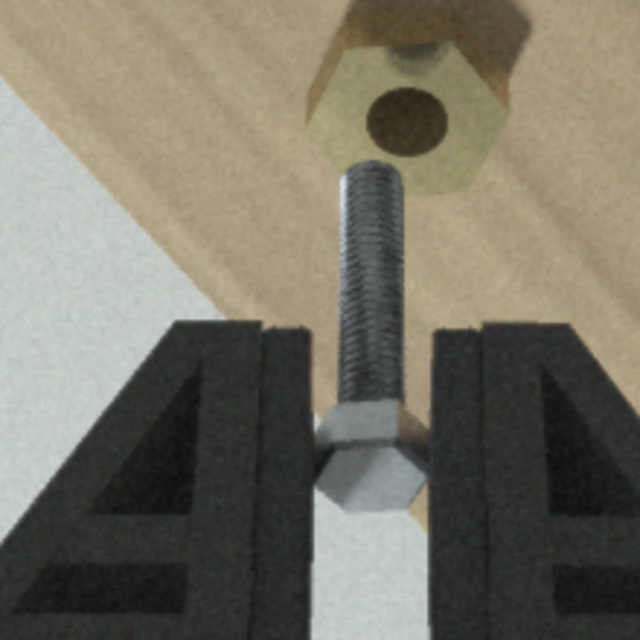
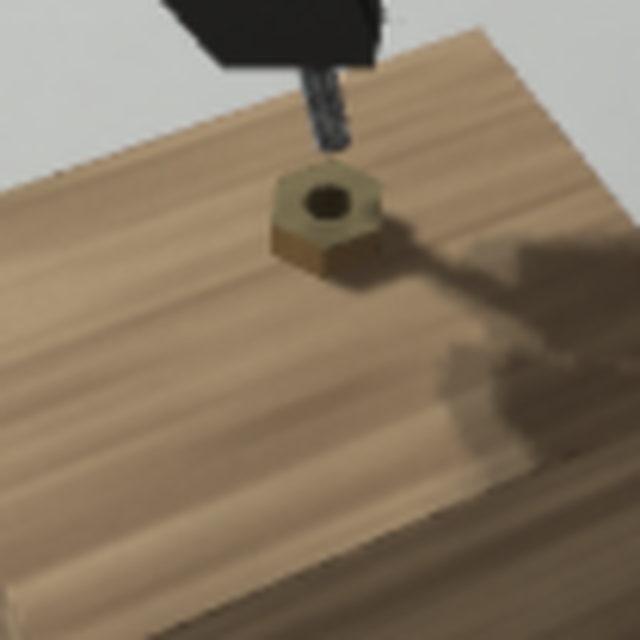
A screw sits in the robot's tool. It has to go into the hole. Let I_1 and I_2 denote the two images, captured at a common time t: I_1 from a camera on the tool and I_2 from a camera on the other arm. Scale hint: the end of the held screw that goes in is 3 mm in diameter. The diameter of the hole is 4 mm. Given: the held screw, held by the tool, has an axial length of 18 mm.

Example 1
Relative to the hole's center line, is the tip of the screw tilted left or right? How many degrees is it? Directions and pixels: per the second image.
Right, 11°

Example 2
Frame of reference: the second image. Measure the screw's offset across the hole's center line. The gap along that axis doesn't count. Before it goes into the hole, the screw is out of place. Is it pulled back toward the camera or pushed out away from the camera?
Pushed out

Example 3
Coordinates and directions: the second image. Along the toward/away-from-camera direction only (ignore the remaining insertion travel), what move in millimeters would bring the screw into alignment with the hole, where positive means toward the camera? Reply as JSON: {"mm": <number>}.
{"mm": 1.5}

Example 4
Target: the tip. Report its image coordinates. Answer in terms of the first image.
(372, 180)

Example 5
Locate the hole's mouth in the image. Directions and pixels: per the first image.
(407, 122)

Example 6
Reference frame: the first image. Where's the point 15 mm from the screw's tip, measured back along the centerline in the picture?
(370, 424)

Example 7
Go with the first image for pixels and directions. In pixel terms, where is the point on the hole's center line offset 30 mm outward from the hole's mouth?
(397, 529)

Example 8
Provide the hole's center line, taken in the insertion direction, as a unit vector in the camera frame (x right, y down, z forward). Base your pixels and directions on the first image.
[0.00, -0.55, 0.83]

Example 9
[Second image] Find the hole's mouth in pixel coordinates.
(327, 202)

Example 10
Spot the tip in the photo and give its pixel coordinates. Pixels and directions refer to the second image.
(333, 142)

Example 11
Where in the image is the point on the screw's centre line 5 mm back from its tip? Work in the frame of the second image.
(322, 97)

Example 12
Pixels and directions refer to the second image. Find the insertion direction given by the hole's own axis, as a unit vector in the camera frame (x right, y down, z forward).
[-0.08, 0.82, 0.57]

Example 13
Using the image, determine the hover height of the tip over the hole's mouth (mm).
5.3 mm

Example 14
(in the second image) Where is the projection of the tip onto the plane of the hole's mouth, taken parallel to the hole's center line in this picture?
(331, 188)

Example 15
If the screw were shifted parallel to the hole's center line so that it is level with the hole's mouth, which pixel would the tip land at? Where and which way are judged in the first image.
(375, 121)

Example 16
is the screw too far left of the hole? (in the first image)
yes

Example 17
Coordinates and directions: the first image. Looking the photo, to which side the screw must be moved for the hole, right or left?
Right
